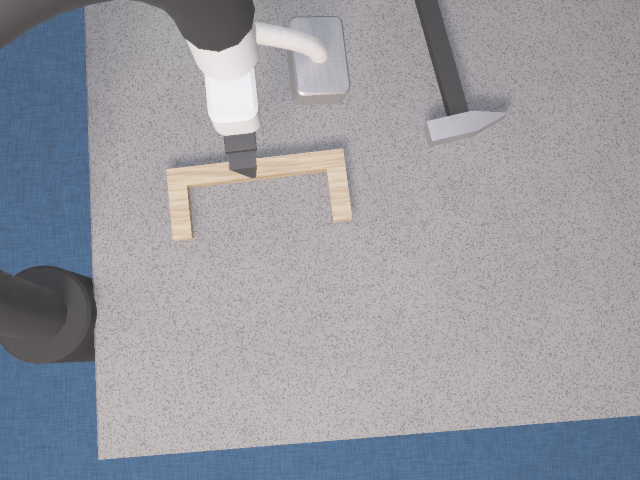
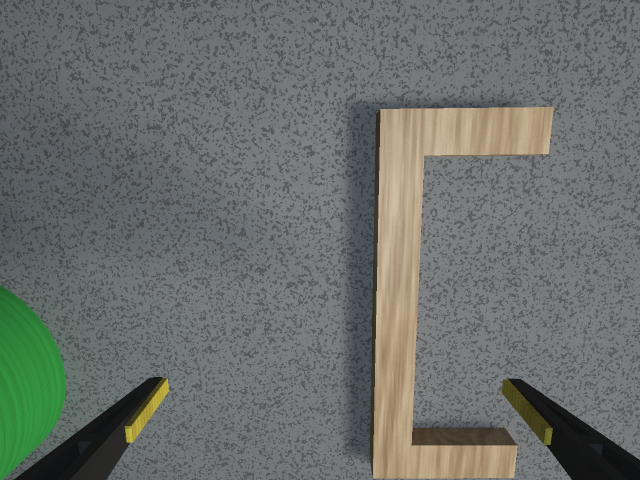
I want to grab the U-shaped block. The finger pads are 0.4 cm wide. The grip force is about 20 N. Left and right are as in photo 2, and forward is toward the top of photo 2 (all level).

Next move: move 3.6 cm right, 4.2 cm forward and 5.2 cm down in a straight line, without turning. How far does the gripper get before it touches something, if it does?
All the way
